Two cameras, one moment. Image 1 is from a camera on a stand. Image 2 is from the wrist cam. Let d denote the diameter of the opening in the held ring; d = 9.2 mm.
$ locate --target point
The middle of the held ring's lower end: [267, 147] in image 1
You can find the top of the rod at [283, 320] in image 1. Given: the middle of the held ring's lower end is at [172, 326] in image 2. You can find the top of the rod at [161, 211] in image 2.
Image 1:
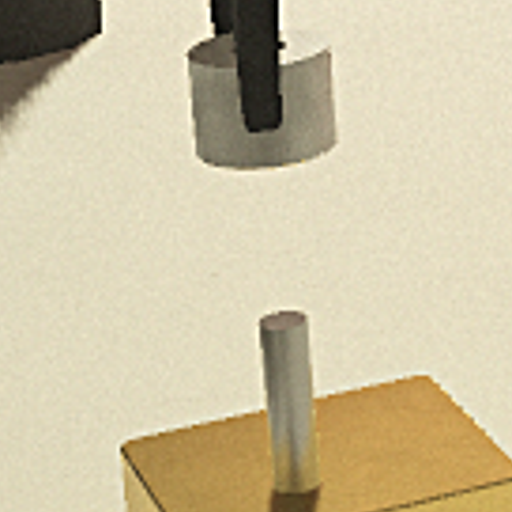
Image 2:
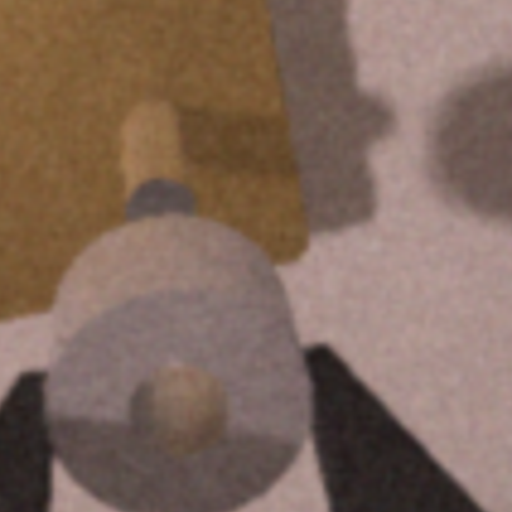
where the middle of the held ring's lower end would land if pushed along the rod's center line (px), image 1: [282, 320]
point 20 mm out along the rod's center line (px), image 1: [273, 210]
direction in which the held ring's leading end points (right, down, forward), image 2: [-0.10, -0.45, 0.89]
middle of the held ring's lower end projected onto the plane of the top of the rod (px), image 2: [162, 212]
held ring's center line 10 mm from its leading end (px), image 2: [176, 371]
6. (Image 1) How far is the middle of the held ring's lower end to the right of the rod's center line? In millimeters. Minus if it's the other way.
-0.2
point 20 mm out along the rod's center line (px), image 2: [167, 278]
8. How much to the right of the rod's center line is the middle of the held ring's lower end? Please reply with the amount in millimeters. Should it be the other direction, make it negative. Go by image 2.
0.1
